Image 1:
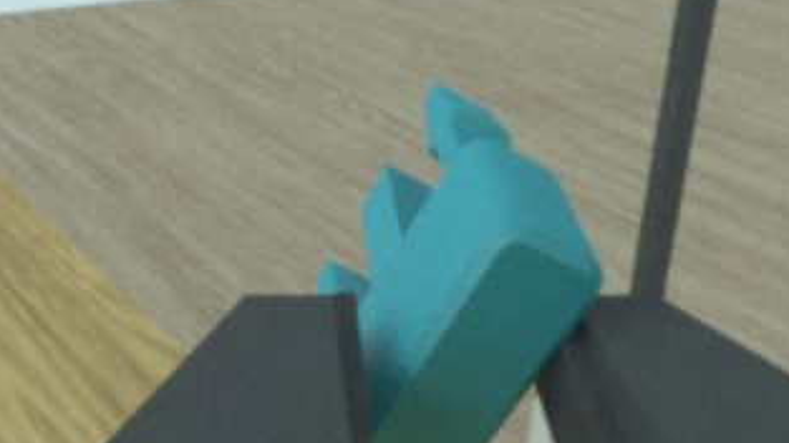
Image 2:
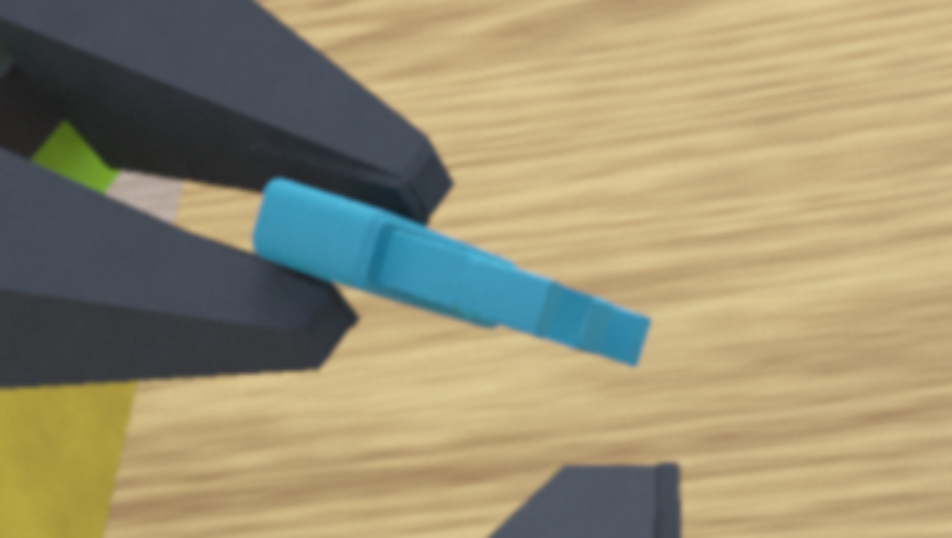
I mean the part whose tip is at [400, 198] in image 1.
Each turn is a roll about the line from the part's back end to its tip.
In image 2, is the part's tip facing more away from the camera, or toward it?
Toward
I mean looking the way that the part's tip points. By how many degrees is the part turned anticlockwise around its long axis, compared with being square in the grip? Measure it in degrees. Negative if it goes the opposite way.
-28
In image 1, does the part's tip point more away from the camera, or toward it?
Away
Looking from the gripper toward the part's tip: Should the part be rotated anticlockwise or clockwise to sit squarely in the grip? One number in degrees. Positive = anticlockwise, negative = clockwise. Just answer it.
28
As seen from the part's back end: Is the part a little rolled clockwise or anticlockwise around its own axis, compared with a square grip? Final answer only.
Clockwise
